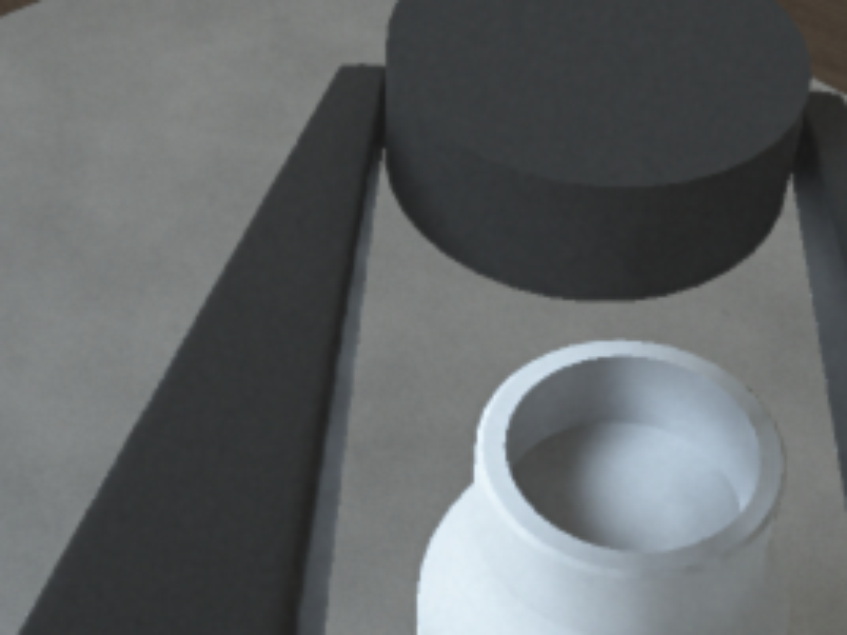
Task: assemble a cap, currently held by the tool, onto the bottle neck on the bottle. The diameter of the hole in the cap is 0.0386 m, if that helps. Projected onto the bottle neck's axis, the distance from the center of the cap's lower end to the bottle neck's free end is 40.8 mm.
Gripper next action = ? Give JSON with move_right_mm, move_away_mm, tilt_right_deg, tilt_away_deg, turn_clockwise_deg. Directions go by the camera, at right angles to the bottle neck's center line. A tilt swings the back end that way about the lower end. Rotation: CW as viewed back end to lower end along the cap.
{"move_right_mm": 10.1, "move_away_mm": -6.6, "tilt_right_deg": 0, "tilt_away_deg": 0, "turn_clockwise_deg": 0}
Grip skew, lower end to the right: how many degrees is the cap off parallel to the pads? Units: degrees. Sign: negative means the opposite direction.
0
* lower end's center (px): (586, 158)
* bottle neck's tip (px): (633, 448)
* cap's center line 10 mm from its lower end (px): (595, 86)
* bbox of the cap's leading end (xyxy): [385, 41, 785, 303]
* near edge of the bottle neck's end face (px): (618, 569)
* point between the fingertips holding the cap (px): (590, 99)
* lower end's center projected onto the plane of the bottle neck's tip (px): (558, 397)
